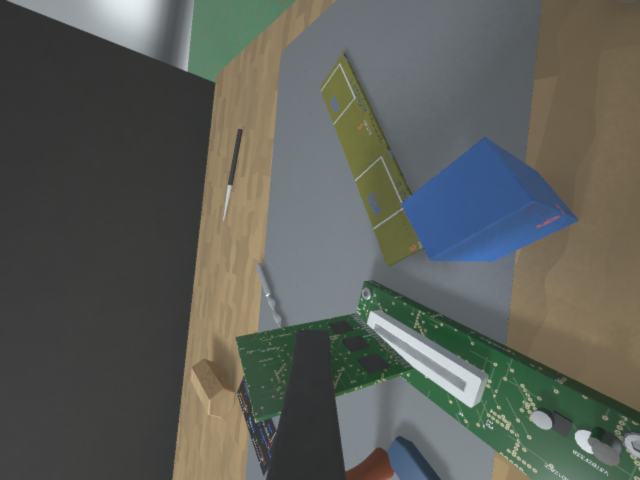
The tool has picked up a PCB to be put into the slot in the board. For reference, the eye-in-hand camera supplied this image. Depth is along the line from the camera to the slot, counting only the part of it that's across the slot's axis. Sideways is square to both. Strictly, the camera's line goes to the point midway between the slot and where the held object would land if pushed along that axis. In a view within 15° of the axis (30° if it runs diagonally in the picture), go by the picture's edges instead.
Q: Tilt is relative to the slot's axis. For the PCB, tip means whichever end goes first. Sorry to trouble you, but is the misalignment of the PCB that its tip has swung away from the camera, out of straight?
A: No

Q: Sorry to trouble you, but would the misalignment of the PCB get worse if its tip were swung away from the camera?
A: No

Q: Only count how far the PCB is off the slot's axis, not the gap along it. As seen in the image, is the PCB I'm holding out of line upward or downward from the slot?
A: upward

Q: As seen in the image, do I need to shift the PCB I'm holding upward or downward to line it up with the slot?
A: downward

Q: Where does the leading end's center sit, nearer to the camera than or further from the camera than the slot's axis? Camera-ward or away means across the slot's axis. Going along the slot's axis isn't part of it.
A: Further

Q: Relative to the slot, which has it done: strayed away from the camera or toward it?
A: away
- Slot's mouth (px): [412, 351]
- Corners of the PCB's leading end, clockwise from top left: [356, 313], [414, 367], [414, 370], [356, 316]
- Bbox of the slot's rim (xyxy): [373, 322, 465, 390]
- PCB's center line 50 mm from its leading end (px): [281, 362]
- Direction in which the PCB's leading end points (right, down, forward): [0.92, -0.07, 0.38]
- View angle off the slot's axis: 37°
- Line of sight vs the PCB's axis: 57°
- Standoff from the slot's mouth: 7.6 mm
